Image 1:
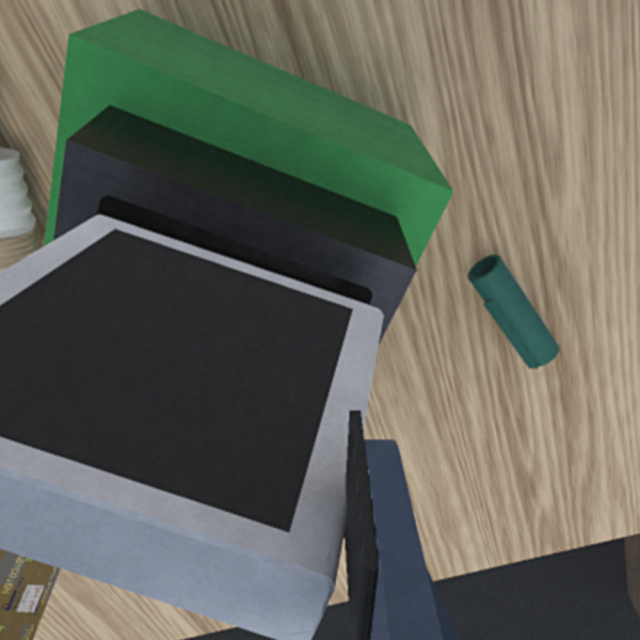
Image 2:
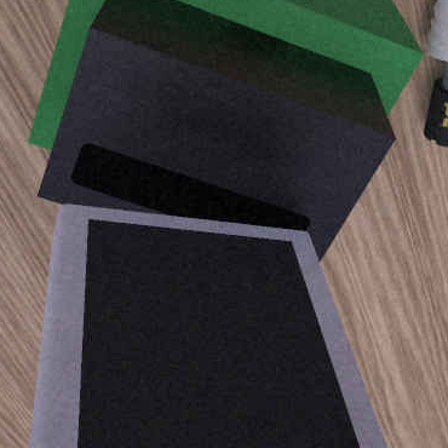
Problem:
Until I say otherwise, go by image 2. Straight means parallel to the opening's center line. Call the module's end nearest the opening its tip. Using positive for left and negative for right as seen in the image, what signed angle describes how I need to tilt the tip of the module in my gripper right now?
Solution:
-11°
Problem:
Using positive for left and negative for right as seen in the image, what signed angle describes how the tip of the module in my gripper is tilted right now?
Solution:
11°
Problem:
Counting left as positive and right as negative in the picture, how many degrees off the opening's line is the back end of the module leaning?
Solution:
-11°
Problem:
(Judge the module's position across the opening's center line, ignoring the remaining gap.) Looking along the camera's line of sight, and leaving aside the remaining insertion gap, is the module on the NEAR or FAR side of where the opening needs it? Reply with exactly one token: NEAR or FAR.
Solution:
FAR
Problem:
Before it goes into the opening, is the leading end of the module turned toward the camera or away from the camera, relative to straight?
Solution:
toward
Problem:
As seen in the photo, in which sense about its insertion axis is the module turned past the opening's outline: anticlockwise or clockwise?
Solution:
anticlockwise
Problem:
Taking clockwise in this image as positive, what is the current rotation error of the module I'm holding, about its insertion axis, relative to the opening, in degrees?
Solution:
-5°
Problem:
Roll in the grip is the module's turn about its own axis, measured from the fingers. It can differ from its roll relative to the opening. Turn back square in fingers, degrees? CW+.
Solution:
-16°
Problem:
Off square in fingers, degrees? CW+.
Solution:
+16°
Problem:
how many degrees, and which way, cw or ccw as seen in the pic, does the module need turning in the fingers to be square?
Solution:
16° ccw
